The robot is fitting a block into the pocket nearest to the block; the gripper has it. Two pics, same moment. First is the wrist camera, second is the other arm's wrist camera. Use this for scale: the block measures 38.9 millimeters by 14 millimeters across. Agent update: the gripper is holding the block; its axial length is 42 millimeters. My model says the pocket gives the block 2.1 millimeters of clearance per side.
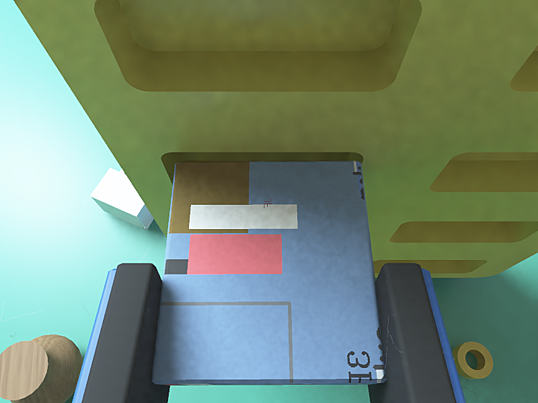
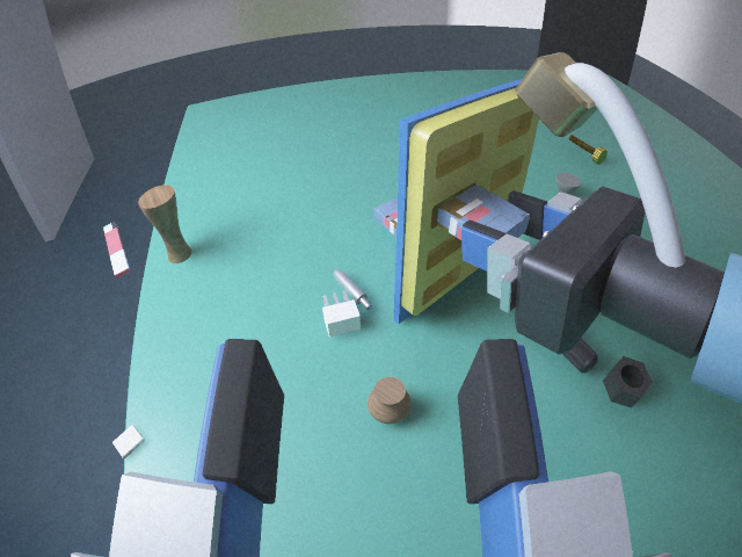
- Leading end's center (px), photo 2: (457, 203)
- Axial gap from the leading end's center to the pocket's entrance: 0.13 cm
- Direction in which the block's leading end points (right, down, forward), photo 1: [0.00, -0.90, 0.43]
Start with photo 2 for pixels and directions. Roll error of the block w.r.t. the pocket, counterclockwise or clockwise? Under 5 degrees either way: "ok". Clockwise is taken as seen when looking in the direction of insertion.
ok
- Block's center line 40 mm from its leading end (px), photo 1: (269, 370)
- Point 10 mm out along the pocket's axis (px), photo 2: (466, 212)
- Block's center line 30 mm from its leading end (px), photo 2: (495, 226)
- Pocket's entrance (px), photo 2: (454, 204)
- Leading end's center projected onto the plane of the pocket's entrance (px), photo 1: (268, 171)
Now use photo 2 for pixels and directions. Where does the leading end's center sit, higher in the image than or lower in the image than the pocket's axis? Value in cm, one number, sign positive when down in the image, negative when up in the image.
-0.17
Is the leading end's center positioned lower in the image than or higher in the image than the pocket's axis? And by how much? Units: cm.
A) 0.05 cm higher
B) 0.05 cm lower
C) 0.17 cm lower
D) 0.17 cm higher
D
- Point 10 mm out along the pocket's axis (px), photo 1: (262, 214)
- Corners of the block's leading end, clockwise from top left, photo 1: (177, 161), (359, 160), (348, 189), (188, 189)
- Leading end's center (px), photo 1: (268, 176)
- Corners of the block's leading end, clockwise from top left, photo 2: (438, 207), (476, 184), (473, 200), (436, 223)
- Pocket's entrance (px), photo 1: (262, 173)
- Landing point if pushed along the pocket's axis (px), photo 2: (455, 202)
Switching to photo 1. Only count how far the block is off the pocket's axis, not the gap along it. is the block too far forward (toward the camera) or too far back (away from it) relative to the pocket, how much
too far forward, 1.2 mm
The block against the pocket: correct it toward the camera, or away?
away
